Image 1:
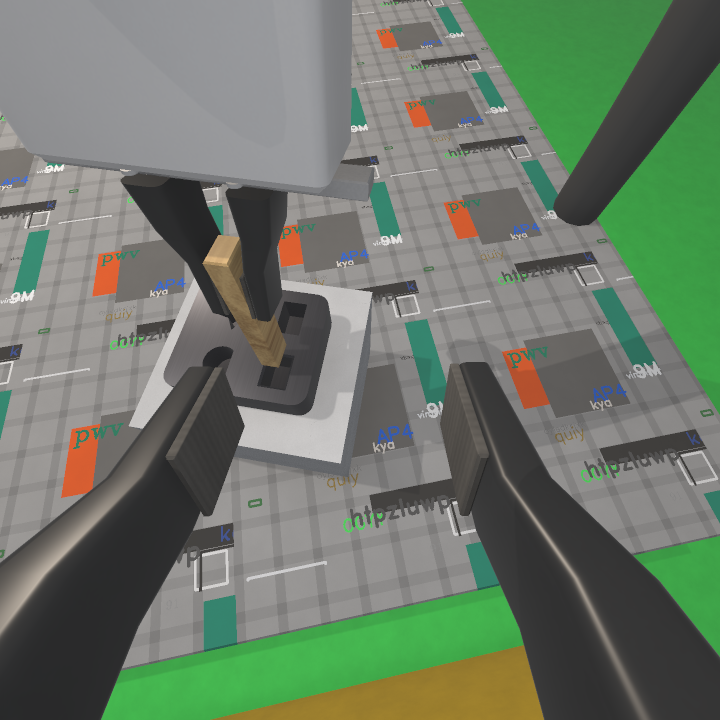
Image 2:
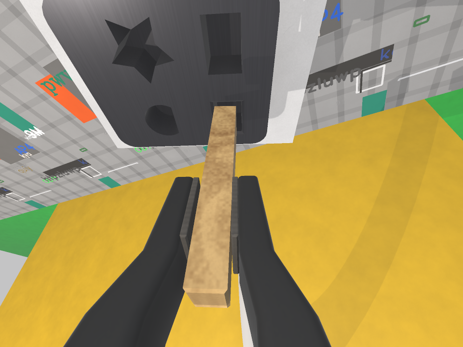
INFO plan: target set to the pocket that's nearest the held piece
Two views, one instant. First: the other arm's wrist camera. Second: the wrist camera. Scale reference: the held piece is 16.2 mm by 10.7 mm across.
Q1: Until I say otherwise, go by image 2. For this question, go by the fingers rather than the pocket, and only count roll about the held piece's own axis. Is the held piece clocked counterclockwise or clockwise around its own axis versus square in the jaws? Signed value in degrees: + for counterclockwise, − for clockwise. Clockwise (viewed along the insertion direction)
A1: 0
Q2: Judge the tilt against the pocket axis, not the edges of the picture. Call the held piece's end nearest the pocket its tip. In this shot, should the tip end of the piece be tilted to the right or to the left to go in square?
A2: It should be tilted to the left.
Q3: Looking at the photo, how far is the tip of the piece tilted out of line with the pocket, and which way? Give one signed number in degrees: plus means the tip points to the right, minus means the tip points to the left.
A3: 2°
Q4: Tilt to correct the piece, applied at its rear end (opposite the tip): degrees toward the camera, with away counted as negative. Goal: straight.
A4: -5°
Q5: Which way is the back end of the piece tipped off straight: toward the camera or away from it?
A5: The back end is tipped toward the camera.
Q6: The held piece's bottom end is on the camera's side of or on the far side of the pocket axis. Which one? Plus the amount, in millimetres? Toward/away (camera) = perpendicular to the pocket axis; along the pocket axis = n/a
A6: Camera's side, 7 mm
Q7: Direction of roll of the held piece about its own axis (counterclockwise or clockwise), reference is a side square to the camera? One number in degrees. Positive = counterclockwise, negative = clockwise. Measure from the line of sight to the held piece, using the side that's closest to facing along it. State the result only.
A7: 8
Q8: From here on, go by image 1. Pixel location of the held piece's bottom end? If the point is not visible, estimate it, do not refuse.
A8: (274, 355)
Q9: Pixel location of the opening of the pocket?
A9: (276, 370)
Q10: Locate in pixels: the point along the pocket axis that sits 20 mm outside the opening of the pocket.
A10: (267, 357)
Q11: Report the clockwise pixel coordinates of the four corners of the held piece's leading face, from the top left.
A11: (271, 344), (285, 346), (278, 366), (263, 364)
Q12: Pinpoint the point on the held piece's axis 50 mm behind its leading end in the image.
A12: (249, 304)
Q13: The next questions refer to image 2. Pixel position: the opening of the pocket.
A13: (228, 119)
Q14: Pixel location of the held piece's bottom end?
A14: (226, 119)
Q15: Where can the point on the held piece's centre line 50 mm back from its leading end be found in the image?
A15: (218, 195)
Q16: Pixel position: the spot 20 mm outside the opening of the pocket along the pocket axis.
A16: (227, 143)
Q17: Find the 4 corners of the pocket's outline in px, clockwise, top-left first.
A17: (212, 103), (241, 102), (242, 132), (216, 133)
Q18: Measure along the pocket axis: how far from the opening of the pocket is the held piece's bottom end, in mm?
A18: 9 mm
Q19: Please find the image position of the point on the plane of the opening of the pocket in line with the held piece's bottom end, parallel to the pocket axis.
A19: (226, 109)
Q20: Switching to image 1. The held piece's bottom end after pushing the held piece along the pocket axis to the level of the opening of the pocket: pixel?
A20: (278, 360)
